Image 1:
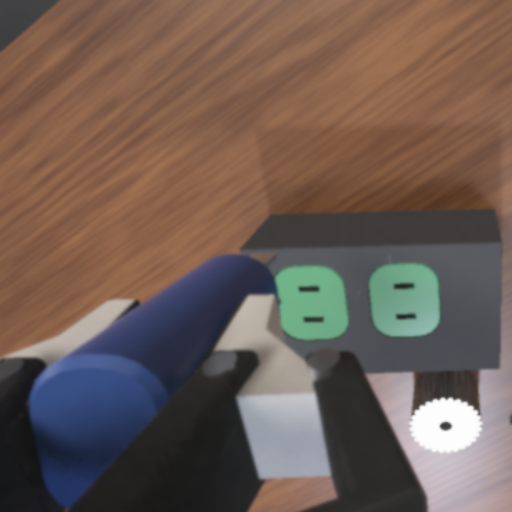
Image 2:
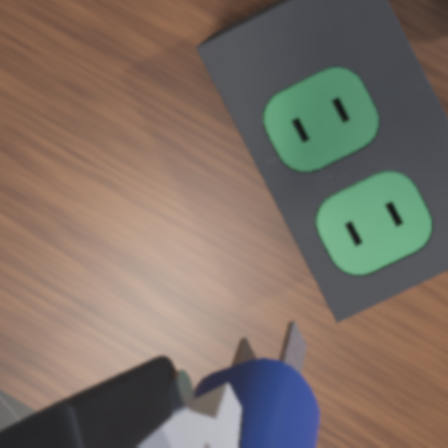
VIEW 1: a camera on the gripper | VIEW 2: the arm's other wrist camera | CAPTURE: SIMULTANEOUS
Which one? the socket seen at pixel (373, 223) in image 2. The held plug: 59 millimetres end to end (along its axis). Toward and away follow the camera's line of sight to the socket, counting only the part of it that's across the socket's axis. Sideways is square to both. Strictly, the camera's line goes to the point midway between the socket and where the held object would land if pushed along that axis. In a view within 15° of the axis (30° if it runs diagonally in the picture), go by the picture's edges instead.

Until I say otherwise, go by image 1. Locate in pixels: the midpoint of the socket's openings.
(311, 304)

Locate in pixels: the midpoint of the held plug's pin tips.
(267, 278)

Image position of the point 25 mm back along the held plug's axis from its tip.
(221, 324)

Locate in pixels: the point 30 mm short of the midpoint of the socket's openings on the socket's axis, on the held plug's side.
(281, 367)

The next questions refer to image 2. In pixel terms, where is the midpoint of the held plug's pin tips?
(273, 340)

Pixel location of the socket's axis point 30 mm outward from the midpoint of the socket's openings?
(391, 289)

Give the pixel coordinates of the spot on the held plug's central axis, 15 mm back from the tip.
(257, 397)

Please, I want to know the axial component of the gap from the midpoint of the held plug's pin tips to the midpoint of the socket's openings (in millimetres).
30

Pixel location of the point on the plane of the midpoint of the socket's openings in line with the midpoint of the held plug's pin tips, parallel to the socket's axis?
(279, 266)

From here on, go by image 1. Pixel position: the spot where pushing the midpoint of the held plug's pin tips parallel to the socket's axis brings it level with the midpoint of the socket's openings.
(301, 228)

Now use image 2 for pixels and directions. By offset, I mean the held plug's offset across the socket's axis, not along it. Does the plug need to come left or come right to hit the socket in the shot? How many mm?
Right, 27 mm

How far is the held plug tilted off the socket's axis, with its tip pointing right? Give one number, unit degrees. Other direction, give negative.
9.5

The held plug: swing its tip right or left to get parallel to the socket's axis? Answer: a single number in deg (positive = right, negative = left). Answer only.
-9.5

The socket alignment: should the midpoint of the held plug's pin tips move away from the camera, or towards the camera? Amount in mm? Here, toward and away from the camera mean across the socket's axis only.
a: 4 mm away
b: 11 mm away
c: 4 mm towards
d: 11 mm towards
d

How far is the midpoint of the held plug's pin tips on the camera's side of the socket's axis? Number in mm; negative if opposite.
-11

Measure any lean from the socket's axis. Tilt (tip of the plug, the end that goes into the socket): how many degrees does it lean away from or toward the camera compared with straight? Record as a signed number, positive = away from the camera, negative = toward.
-3.2°

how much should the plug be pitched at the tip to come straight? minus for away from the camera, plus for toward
-3.2°

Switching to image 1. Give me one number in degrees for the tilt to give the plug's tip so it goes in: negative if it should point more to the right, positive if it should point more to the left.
+4.7°
